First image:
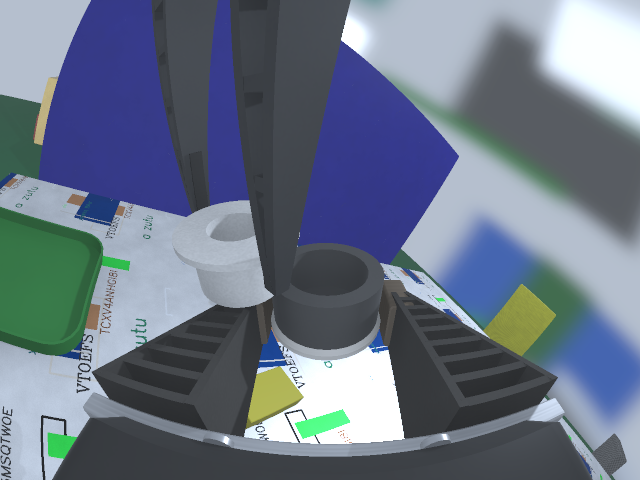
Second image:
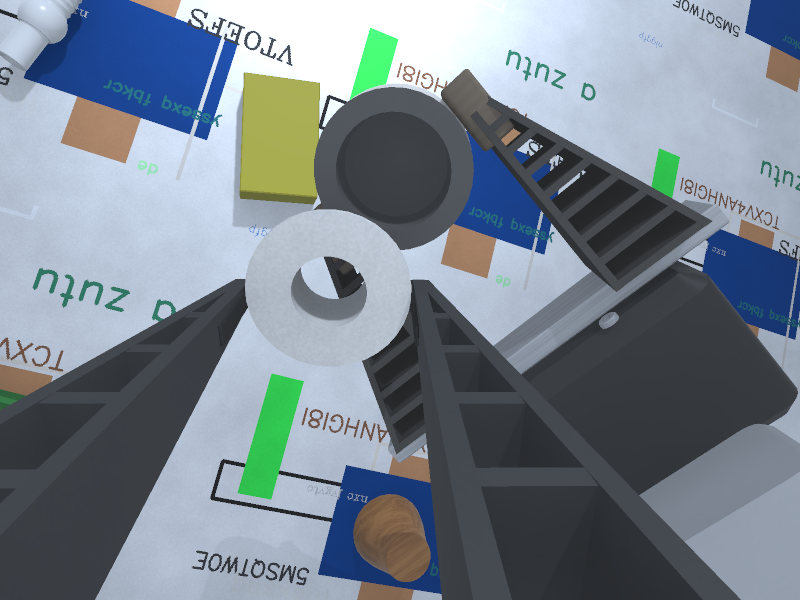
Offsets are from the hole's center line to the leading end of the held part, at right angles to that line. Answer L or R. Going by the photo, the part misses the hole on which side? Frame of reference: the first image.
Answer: L
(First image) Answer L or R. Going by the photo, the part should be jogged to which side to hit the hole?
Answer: R
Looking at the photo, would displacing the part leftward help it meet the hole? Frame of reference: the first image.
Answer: No
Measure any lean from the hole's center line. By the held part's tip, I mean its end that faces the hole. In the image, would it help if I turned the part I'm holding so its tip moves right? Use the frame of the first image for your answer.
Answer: Yes
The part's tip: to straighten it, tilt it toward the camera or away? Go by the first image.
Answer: Toward, by 4.5°.
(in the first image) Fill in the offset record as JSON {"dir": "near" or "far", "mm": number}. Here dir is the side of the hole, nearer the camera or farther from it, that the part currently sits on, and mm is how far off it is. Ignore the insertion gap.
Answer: {"dir": "near", "mm": 3}
